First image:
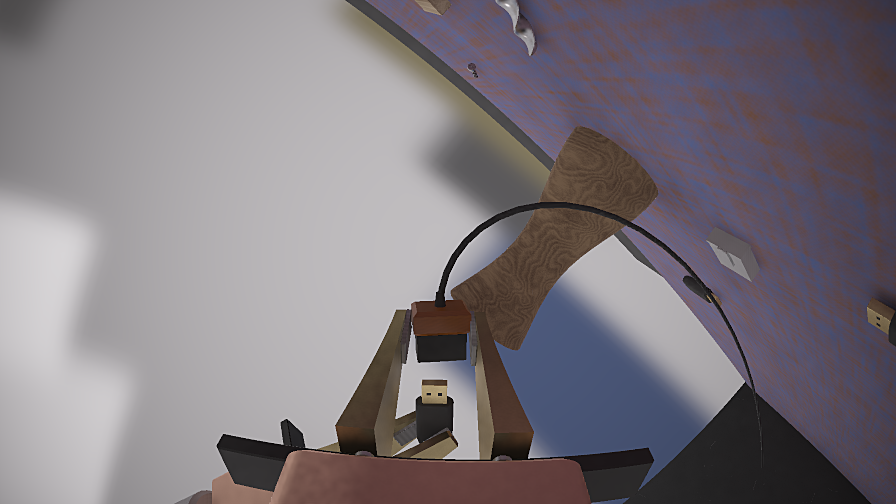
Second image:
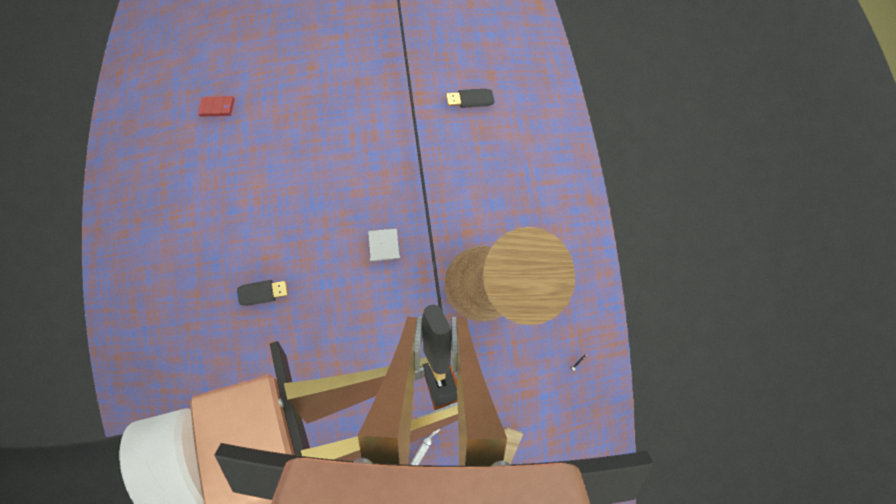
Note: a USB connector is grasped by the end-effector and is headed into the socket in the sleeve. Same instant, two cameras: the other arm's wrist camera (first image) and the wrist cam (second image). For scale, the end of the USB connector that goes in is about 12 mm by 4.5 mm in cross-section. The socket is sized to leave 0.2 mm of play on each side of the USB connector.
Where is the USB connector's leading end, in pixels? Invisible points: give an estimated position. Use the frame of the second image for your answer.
[436, 370]

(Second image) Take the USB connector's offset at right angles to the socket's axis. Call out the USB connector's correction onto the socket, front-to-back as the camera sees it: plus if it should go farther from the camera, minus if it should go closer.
+2.7 mm

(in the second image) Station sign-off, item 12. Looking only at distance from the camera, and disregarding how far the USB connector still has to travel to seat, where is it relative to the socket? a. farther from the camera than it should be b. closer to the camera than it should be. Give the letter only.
b

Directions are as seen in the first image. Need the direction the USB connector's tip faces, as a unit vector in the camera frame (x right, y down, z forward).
[0.02, -0.93, -0.37]

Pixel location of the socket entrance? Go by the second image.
[439, 377]

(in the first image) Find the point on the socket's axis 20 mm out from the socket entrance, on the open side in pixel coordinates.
[440, 391]

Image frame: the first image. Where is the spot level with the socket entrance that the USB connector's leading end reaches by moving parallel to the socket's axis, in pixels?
[434, 355]

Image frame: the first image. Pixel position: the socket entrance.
[440, 354]

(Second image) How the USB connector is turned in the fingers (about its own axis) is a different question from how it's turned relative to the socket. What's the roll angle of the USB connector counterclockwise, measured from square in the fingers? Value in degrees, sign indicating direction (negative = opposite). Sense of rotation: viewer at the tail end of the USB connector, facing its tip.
+24

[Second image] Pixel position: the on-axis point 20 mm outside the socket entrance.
[433, 360]

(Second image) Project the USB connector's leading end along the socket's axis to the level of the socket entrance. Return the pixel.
[440, 381]

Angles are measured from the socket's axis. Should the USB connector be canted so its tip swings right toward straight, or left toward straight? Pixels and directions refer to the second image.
Right

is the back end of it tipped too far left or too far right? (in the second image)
right

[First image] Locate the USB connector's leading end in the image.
[434, 382]

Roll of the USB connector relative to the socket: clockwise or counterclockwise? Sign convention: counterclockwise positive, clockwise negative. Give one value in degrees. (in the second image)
+8

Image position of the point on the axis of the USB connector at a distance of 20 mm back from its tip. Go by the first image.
[434, 412]

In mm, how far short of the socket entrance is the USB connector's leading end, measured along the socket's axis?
14.4 mm

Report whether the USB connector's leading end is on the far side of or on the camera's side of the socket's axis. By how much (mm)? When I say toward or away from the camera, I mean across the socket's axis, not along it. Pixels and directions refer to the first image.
0.3 mm to the camera's side

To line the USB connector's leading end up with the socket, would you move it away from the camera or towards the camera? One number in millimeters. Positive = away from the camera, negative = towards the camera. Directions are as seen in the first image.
+0.3

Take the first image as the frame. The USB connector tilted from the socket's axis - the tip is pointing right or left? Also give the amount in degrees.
0°
